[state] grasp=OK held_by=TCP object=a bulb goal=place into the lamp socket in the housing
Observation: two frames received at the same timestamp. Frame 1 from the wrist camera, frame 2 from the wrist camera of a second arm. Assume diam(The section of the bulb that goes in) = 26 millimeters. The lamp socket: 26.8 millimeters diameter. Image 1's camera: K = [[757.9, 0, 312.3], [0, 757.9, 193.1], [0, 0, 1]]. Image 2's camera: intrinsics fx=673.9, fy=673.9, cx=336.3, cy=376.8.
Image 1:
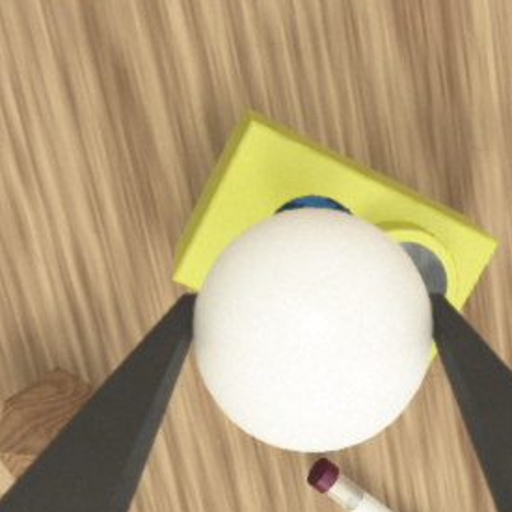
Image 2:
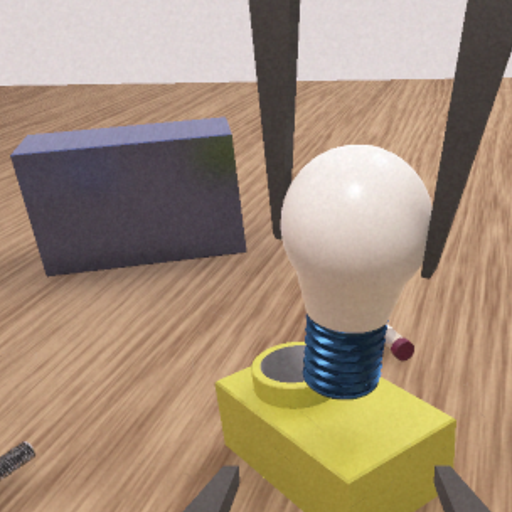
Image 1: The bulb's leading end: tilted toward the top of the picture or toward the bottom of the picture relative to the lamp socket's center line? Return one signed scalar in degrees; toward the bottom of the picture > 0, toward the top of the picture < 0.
+0.9
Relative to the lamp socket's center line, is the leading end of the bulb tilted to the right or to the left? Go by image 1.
right
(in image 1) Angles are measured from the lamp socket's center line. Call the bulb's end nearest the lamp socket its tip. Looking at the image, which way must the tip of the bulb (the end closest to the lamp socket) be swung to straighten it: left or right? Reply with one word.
left
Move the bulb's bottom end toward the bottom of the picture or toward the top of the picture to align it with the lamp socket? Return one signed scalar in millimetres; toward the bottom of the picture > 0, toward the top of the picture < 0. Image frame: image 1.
+16.5
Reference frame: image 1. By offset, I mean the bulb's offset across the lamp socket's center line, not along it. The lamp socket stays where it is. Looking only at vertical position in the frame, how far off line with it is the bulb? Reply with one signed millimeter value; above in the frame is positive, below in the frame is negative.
+16.5 mm
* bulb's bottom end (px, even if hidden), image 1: (312, 243)
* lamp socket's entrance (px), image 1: (400, 288)
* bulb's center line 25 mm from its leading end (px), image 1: (312, 275)
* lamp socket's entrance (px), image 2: (296, 363)
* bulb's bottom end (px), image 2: (341, 377)
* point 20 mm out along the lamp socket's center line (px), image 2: (291, 314)
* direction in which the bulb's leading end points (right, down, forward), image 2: [-0.08, 0.80, 0.59]
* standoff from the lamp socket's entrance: 8.6 mm
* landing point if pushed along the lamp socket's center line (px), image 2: (342, 399)
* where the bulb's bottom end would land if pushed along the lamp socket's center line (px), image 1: (308, 233)
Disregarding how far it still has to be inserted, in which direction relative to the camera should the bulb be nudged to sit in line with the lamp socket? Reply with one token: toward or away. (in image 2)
away
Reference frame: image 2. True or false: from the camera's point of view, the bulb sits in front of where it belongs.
True
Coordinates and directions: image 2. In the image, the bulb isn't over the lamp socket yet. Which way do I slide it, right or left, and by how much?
Left, 15.1 mm
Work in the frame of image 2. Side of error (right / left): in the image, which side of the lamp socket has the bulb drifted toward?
Right
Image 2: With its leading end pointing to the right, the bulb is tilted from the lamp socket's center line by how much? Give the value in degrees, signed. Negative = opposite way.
-7.1
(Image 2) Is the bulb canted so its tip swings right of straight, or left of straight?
Left
